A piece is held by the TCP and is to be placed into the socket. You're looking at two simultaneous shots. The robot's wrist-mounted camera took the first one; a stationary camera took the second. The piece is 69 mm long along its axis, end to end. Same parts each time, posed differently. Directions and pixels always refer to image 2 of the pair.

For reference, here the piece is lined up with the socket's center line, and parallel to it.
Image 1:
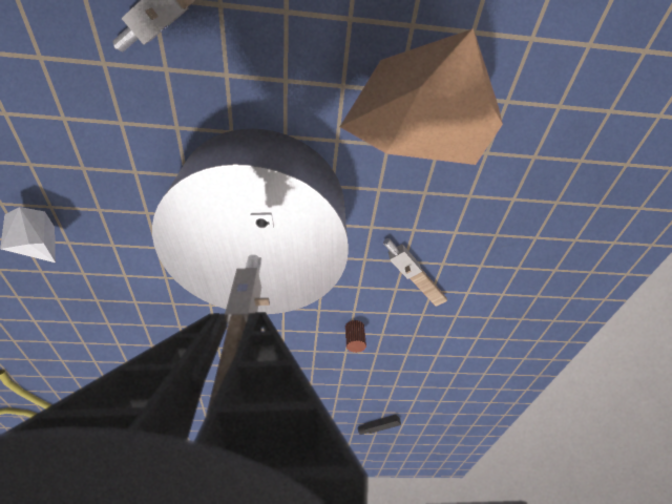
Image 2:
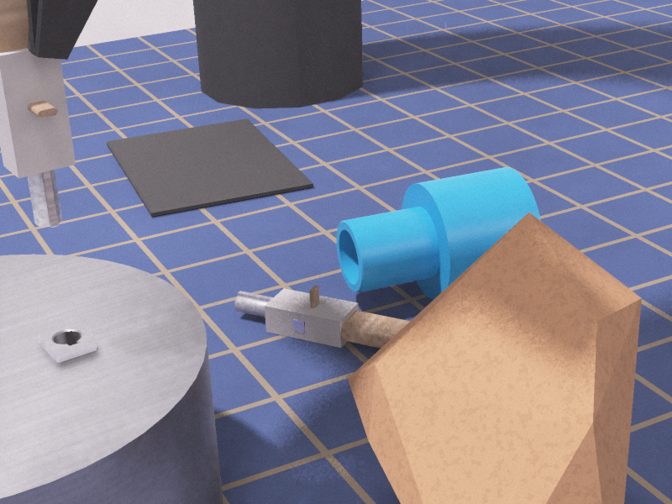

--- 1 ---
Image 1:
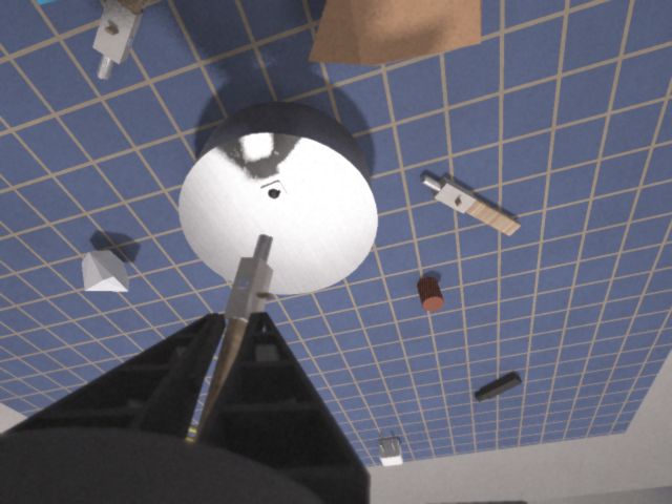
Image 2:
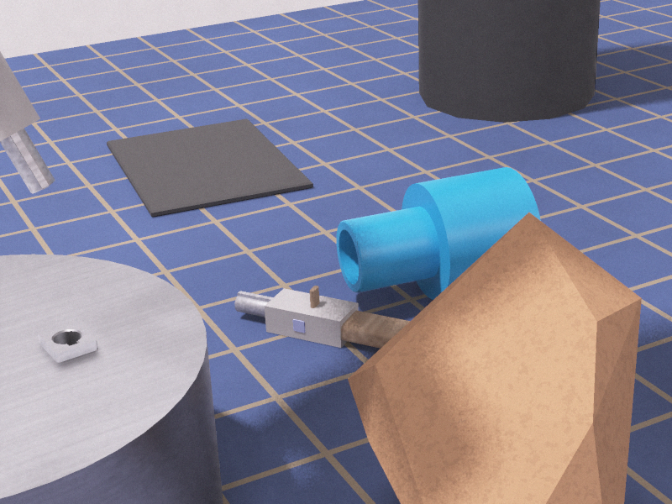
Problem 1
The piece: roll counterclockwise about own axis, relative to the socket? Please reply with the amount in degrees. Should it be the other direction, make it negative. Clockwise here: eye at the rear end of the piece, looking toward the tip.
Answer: -6.4
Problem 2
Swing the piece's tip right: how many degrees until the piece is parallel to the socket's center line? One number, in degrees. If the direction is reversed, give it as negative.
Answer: -21.6
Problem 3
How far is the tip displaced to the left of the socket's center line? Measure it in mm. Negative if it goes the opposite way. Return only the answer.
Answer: 0.0
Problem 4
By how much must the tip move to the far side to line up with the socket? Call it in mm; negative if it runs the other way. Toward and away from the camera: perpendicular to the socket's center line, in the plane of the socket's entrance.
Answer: 0.0
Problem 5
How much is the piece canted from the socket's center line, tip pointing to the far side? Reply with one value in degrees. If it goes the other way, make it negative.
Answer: -13.0
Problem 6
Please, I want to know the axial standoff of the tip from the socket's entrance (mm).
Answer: 30.2 mm

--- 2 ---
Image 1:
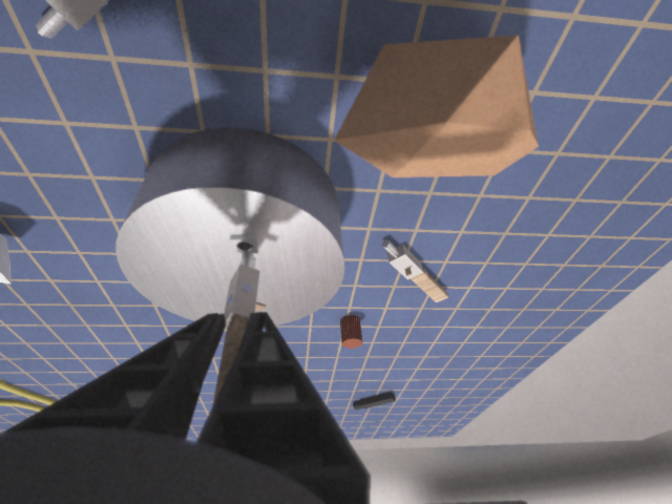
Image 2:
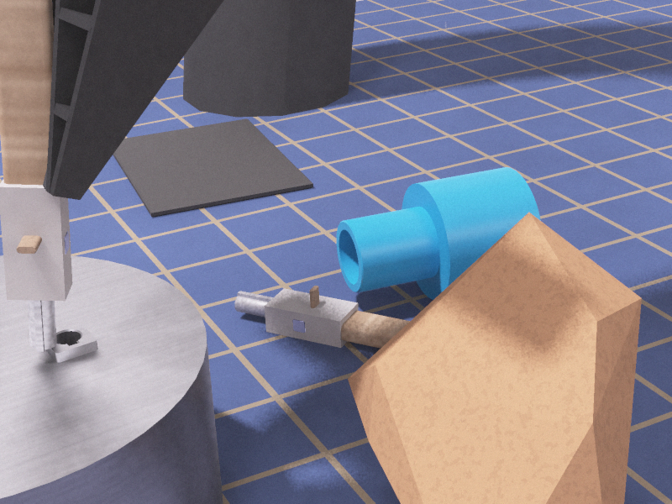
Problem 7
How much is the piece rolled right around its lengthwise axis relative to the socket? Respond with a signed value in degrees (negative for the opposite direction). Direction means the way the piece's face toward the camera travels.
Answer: -31.6
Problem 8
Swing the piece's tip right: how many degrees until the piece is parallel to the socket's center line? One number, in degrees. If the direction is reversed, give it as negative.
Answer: 5.1
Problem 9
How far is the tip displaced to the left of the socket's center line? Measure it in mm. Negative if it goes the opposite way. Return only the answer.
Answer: 4.4
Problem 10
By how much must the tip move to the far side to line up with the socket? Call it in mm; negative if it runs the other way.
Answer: 2.0
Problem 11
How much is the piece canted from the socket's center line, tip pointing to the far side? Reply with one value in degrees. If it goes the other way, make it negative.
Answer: -1.0
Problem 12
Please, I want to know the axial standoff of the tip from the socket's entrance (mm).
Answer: 0.4 mm

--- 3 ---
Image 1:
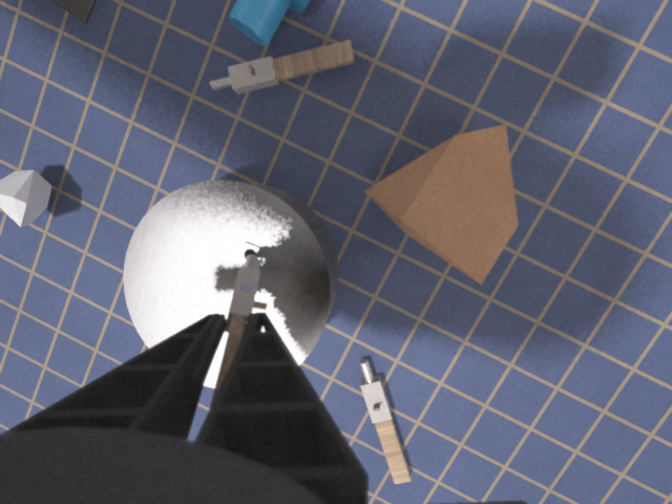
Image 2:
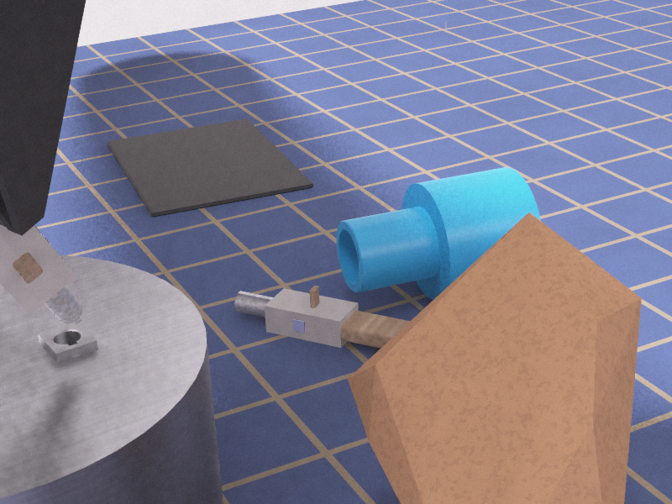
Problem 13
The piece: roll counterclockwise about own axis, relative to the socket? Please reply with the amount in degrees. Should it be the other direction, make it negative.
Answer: 0.3
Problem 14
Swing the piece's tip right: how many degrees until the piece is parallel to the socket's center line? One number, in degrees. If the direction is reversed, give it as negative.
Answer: -21.0
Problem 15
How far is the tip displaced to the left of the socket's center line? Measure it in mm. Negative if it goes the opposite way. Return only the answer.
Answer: -1.4
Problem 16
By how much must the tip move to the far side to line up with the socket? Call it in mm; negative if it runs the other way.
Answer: 2.7
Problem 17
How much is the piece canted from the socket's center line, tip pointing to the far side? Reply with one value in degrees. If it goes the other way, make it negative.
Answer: 26.5
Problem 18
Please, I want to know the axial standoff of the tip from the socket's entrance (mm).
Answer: 6.2 mm

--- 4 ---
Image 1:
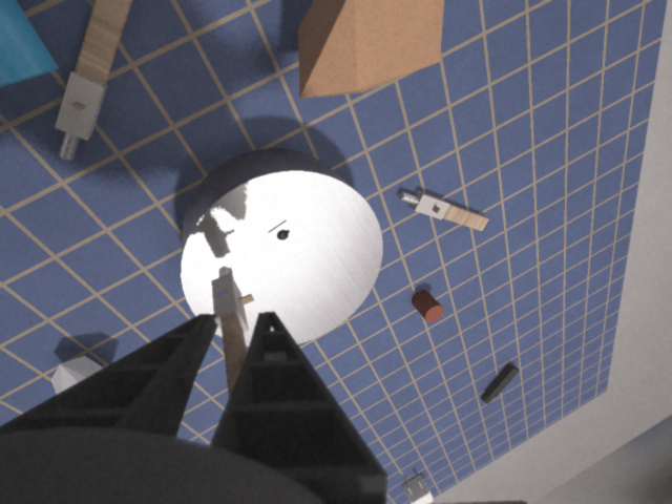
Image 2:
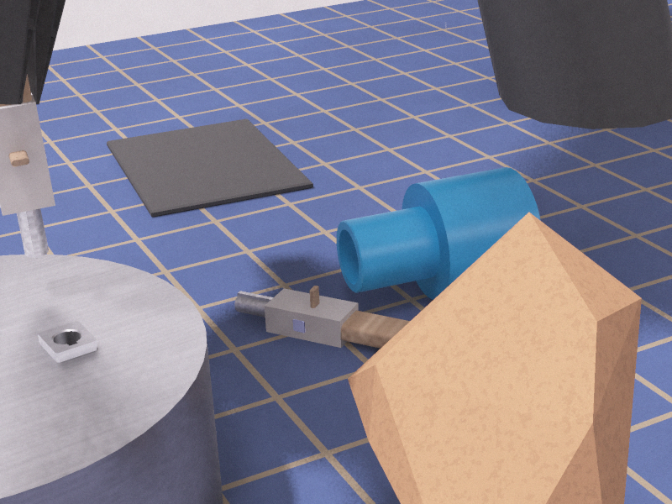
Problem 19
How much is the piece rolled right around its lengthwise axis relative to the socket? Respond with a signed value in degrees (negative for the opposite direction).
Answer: -14.2
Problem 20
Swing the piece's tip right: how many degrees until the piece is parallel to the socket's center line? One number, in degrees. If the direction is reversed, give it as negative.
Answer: -1.8
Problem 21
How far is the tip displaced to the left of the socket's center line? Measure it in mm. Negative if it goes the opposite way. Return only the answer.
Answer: 3.0
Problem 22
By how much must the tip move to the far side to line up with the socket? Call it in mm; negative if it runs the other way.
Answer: -26.5
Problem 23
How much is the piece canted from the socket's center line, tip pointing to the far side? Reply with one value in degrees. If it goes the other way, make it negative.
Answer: -0.9
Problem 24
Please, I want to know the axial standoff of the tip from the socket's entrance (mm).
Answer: 6.1 mm

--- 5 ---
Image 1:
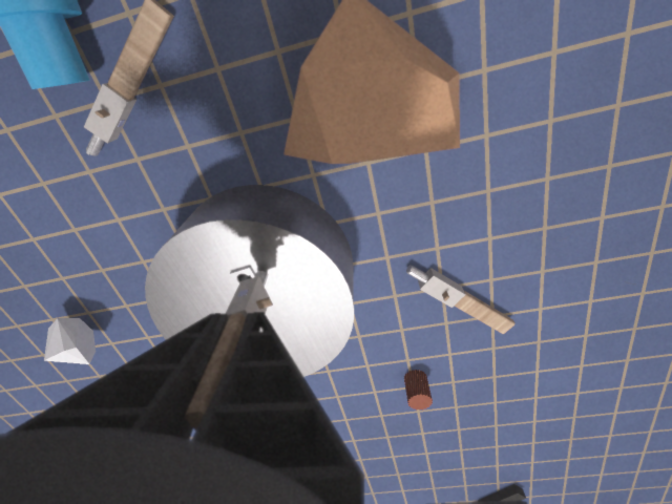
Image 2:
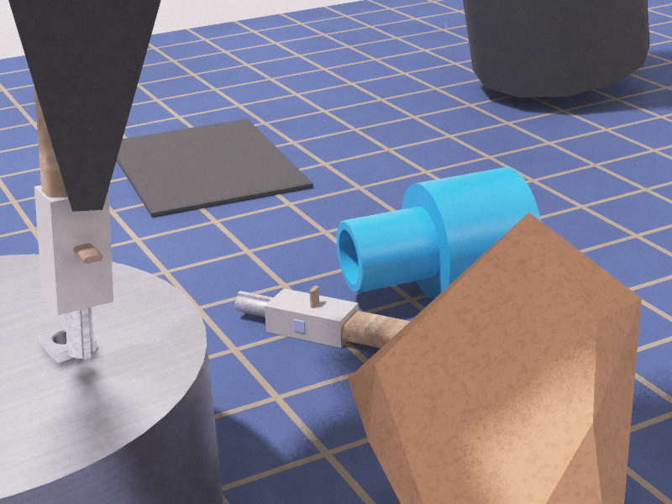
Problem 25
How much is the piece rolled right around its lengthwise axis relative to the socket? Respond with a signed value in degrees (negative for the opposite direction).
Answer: -0.7
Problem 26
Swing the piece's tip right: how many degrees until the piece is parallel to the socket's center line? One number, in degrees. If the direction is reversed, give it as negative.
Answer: 4.6
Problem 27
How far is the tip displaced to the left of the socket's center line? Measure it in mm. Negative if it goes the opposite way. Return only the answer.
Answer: -2.0
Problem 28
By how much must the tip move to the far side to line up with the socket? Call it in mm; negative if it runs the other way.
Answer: 7.7
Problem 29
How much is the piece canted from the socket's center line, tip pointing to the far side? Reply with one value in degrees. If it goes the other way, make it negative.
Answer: 1.7
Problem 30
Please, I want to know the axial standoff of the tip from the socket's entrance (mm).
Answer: 0.6 mm
